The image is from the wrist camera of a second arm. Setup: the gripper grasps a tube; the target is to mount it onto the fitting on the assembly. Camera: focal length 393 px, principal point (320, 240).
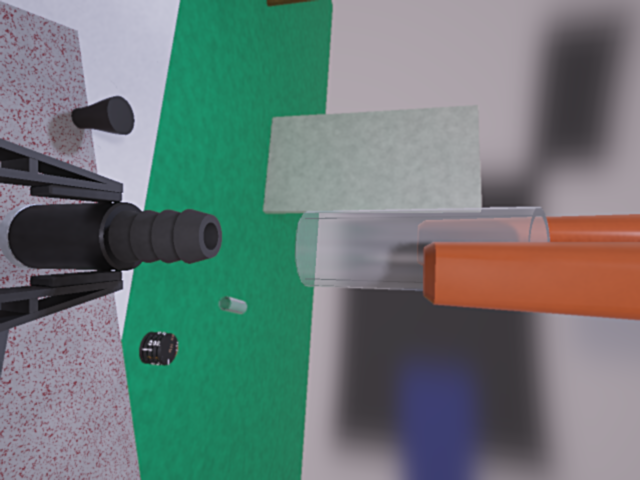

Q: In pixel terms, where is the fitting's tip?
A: (211, 236)
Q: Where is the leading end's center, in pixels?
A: (307, 248)
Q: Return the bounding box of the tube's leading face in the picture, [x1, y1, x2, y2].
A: [294, 211, 318, 286]
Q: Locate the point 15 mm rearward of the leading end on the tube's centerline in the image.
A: (370, 249)
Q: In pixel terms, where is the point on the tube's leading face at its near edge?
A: (294, 249)
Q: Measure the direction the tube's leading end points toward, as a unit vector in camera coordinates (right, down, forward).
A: [-0.96, 0.00, 0.28]
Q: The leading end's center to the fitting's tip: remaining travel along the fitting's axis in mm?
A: 25.2 mm
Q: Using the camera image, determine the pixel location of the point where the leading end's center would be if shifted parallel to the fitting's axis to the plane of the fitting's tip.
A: (212, 248)
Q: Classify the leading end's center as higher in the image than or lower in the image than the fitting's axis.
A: lower
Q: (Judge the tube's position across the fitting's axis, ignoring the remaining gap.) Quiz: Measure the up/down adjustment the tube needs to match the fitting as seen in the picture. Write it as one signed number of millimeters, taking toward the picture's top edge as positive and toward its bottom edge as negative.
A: +3.0 mm
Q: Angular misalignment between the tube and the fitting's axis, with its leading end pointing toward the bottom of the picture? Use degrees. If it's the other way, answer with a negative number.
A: -0.1
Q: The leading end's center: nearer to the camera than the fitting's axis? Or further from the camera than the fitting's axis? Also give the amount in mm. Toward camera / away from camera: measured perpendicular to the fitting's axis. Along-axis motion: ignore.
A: 0.8 mm further
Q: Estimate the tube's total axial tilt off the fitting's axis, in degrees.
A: 0.8
